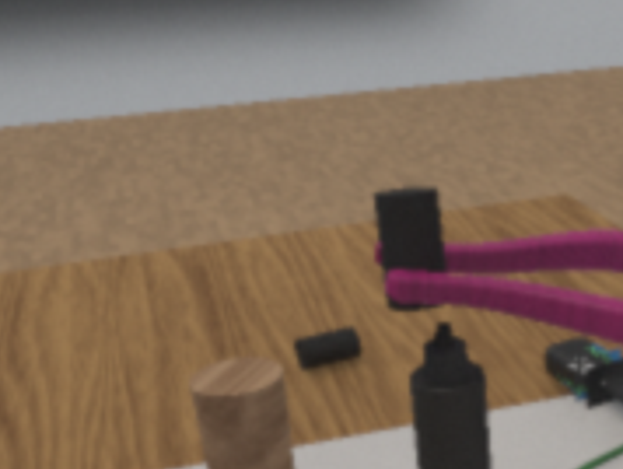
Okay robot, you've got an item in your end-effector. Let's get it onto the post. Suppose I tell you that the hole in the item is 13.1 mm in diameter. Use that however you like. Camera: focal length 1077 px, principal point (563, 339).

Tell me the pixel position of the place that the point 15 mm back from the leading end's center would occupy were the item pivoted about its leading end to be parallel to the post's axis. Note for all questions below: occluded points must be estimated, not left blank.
(413, 248)

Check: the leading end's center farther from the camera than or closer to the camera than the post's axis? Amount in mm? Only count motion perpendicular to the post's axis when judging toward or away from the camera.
Unclear from this view: somewhere between 1.0 mm closer and 10.0 mm farther. I'd look again from closer, or from another side.

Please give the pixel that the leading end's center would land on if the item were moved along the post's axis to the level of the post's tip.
(420, 318)

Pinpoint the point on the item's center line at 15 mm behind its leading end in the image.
(412, 246)

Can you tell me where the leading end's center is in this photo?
(418, 304)

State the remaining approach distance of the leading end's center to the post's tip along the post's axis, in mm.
3.9 mm

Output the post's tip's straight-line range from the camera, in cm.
27.6 cm

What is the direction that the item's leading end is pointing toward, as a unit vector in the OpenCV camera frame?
[0.08, 0.96, 0.25]

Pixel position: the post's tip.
(443, 324)

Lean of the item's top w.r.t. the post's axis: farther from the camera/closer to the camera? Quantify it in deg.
9 deg farther

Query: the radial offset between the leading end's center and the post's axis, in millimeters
8.2
